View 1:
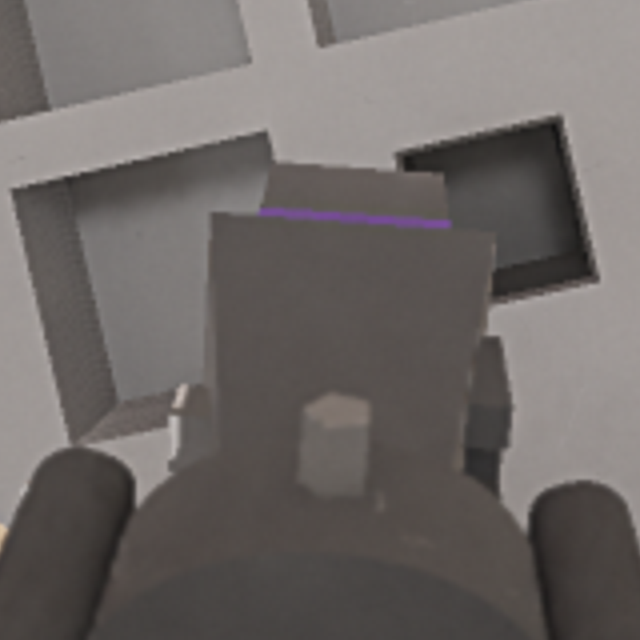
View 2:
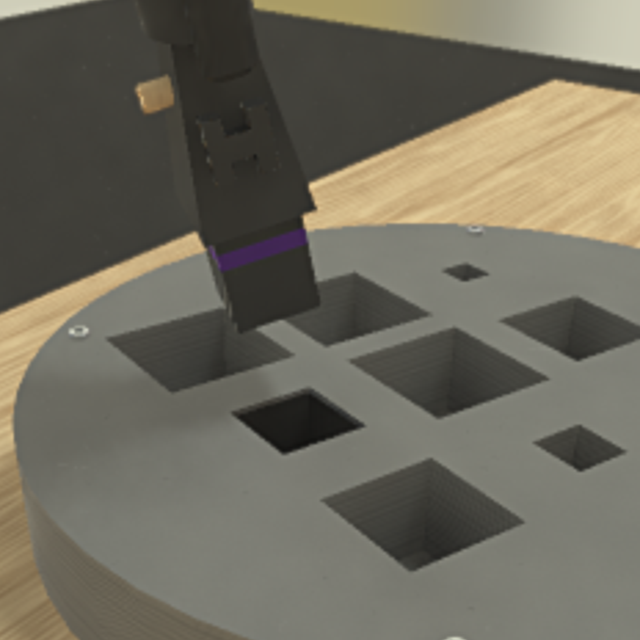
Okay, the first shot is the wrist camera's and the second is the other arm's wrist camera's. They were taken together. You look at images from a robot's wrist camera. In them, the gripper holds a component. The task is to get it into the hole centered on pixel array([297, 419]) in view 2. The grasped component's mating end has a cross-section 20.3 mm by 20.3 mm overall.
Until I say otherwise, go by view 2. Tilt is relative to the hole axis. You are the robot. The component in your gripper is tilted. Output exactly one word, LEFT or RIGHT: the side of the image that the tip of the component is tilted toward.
RIGHT
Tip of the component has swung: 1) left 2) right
2
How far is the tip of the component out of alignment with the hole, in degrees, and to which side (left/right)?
12 degrees, right
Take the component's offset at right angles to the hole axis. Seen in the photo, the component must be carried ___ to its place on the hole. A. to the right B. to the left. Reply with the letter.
A
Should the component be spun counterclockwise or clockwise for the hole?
Counterclockwise
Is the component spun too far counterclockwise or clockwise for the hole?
Clockwise
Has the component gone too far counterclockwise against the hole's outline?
No
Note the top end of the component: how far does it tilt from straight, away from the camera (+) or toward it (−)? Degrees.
-8°
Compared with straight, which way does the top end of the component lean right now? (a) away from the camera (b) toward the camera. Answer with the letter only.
b
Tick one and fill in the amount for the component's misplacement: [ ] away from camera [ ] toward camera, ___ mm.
Away from camera, 16.3 mm
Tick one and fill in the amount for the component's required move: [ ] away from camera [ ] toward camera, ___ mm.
Toward camera, 16.3 mm
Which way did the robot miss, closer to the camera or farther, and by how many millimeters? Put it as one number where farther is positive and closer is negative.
+16.3 mm
